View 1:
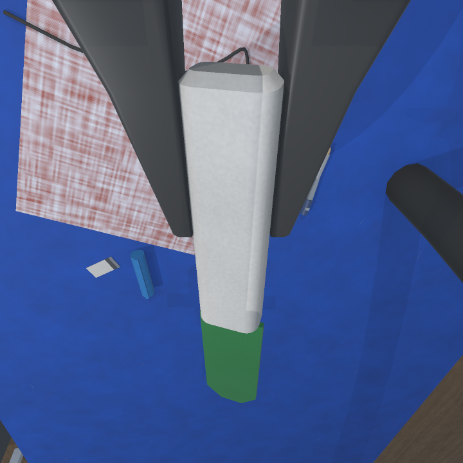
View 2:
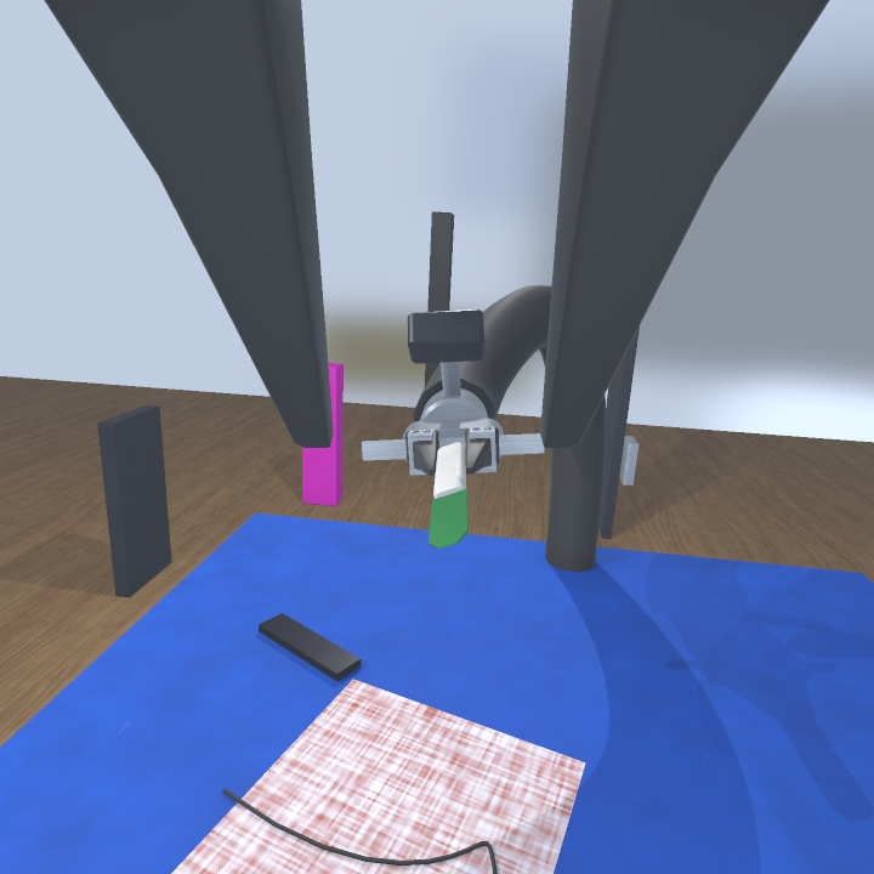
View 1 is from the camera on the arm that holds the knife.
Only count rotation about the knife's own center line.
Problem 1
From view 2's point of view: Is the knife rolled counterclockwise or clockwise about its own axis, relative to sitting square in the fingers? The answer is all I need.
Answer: Counterclockwise

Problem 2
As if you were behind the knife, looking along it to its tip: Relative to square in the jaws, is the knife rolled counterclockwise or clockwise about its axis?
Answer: Clockwise

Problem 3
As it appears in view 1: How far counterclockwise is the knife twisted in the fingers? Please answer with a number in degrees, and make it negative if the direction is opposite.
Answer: -17

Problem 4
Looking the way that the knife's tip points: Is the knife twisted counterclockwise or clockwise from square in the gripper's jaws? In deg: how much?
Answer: Clockwise, 17°
